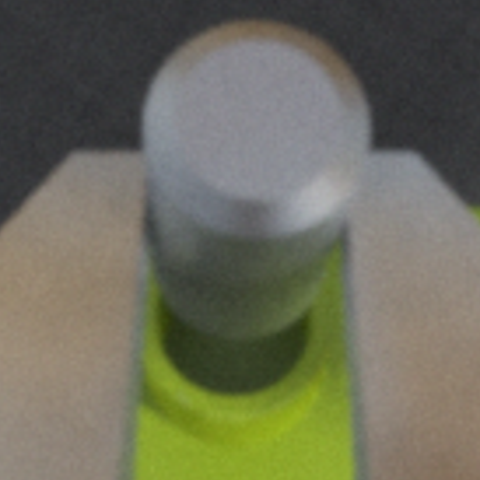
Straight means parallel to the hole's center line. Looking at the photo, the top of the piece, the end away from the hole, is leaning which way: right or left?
right

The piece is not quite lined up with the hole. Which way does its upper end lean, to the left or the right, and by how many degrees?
To the right, 2°
